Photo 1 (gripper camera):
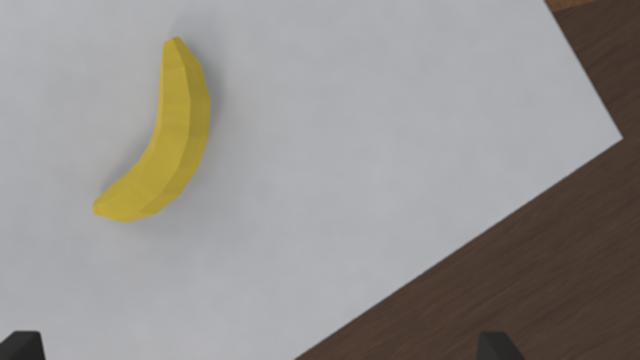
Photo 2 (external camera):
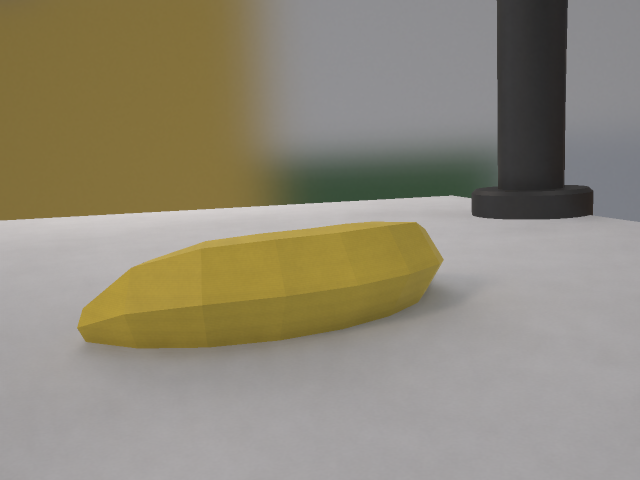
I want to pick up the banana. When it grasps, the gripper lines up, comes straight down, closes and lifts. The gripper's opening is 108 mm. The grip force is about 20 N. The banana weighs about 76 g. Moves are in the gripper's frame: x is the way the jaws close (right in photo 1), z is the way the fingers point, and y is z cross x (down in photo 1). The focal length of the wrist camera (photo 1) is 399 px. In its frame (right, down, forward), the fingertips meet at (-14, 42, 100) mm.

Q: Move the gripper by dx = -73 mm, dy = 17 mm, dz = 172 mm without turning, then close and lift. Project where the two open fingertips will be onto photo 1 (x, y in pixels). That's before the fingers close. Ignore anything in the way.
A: (105, 198) and (266, 199)

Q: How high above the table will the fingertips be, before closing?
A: 12 mm

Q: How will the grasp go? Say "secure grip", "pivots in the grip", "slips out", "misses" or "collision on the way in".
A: collision on the way in
